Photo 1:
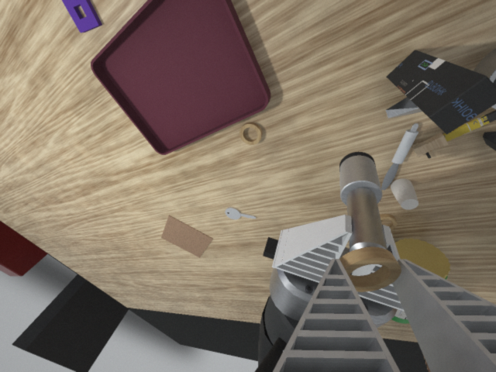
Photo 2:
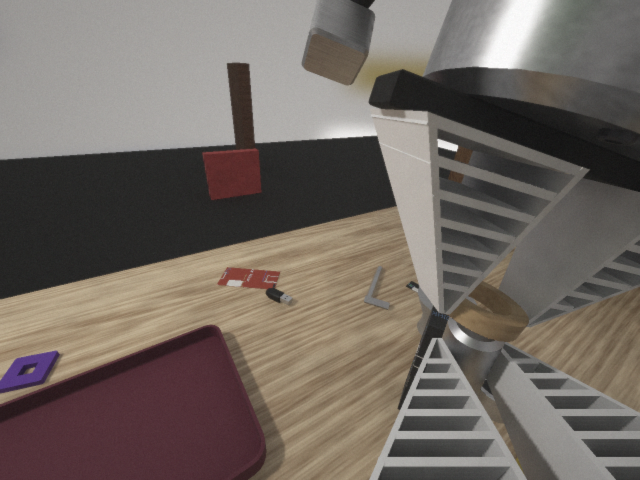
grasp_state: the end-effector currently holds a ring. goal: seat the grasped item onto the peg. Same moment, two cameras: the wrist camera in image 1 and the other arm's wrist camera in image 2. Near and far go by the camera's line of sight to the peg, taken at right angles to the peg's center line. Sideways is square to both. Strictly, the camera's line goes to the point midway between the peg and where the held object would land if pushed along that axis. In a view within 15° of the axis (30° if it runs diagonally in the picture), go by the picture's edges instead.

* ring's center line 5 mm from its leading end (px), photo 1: (368, 274)
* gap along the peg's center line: 6 mm
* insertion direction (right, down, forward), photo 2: [0.00, 0.85, 0.52]
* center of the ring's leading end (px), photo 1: (363, 264)
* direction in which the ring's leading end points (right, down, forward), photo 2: [-0.28, 0.87, 0.40]
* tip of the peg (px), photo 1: (368, 256)
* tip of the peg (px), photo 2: (477, 325)
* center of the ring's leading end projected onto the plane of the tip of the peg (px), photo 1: (362, 253)
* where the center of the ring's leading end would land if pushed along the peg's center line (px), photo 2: (466, 323)

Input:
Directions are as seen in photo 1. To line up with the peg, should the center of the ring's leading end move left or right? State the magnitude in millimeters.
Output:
right, 3 mm

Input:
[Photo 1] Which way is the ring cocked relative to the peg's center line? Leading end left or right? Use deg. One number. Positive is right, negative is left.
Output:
-18

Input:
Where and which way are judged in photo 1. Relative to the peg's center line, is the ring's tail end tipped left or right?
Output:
right
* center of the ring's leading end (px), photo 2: (471, 309)
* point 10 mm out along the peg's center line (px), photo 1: (371, 274)
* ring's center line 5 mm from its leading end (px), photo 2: (479, 297)
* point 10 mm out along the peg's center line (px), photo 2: (486, 303)

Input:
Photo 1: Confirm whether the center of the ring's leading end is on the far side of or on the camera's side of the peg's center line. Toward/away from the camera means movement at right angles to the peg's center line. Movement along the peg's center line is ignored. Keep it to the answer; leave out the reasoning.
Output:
camera's side

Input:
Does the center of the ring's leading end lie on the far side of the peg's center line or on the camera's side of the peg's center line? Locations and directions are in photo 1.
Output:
camera's side
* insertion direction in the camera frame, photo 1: [0.31, -0.60, 0.73]

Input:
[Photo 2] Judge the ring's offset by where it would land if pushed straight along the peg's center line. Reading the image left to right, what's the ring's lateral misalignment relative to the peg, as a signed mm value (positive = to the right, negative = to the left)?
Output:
-3 mm

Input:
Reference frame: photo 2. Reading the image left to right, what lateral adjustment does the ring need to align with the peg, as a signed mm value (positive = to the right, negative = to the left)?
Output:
+3 mm
